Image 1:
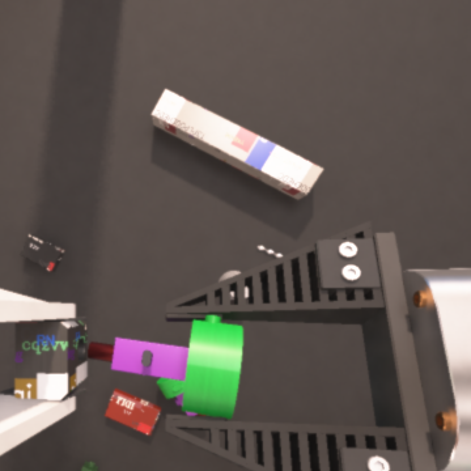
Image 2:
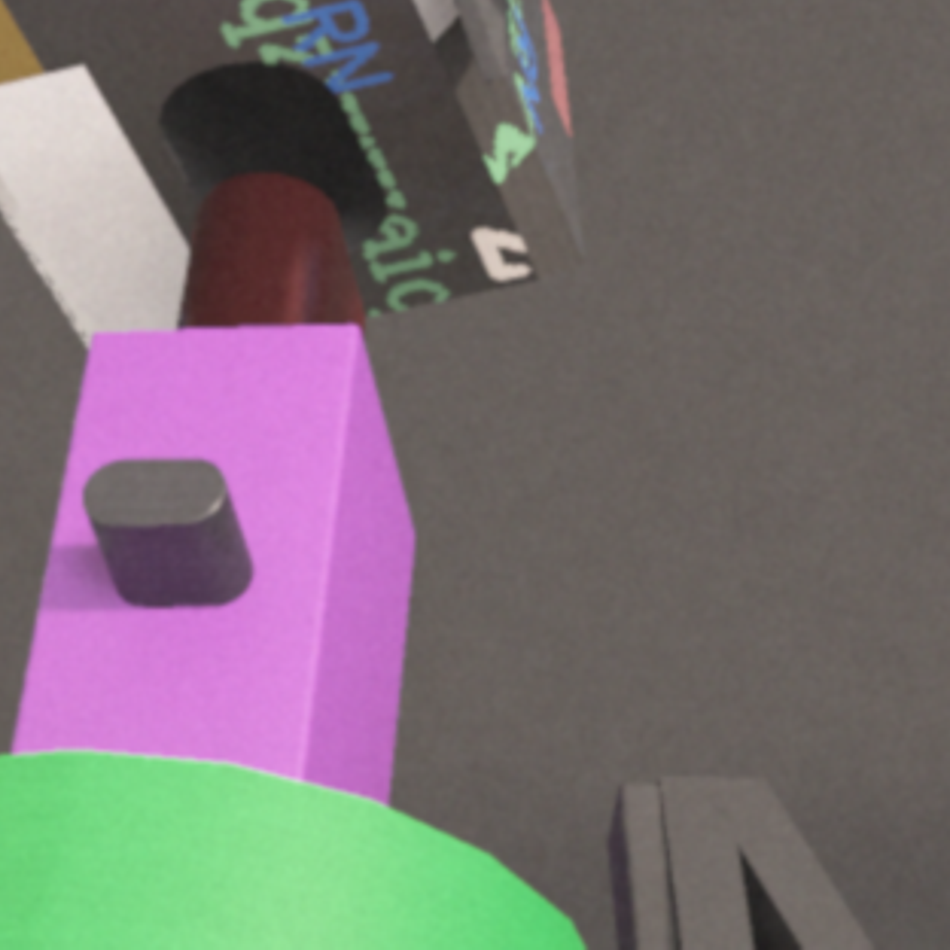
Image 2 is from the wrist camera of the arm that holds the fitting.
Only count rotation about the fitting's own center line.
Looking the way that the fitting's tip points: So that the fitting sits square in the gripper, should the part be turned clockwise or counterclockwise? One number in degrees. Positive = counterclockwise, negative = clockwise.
-12.2

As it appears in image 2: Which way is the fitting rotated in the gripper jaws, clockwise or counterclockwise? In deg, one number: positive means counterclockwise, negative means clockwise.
+12.2

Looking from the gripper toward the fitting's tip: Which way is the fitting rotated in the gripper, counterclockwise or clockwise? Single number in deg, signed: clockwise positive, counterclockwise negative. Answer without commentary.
-12.2

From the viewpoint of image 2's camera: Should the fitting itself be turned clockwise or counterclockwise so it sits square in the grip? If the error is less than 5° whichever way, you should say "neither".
clockwise
